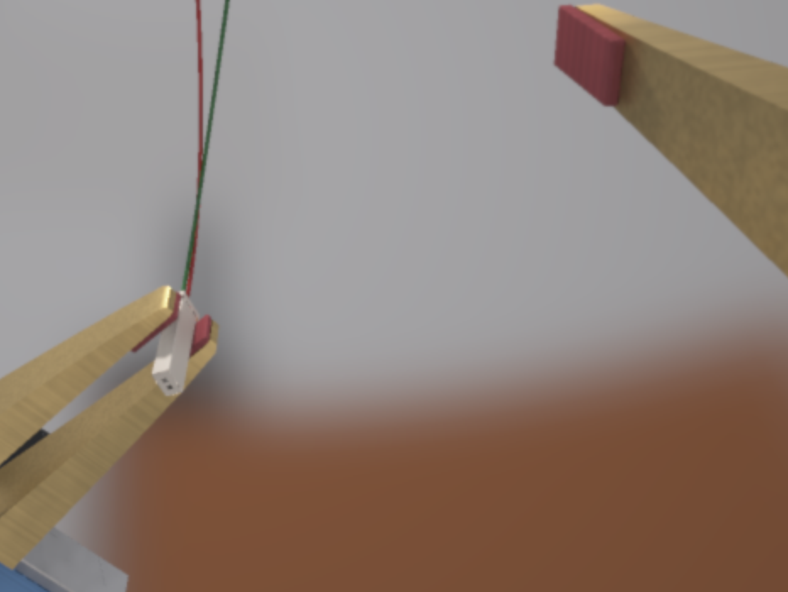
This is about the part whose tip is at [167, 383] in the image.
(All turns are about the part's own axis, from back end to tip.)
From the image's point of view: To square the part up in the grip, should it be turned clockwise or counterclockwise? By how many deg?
counterclockwise, 21°
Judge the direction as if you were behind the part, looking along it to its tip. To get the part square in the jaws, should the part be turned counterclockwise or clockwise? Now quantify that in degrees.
clockwise, 21°
